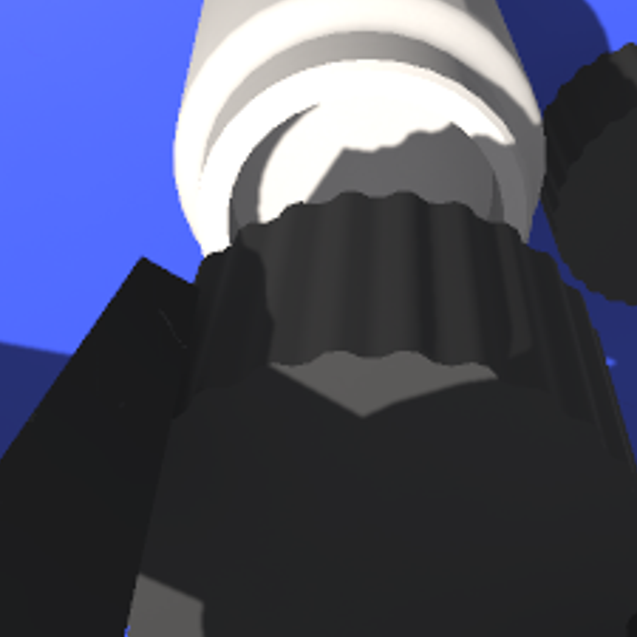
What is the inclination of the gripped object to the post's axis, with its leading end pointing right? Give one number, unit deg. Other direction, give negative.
+4

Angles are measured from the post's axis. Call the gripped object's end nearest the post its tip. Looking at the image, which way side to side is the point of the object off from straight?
Right

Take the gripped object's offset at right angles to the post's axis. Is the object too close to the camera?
No.

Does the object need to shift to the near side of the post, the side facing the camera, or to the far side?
near

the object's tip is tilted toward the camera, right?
no

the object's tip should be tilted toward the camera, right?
yes

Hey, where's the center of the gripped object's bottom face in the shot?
[380, 397]

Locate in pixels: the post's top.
[366, 229]

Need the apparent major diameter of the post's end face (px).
324 px

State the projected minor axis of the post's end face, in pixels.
286 px

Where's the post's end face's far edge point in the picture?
[377, 357]

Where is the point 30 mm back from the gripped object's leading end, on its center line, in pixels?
[376, 570]

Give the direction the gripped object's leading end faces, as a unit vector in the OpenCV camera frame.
[0.00, -0.62, 0.78]

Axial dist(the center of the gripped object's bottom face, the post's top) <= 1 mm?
no

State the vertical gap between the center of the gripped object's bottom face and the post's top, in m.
0.0352 m

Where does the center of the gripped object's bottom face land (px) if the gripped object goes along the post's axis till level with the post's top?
[367, 251]
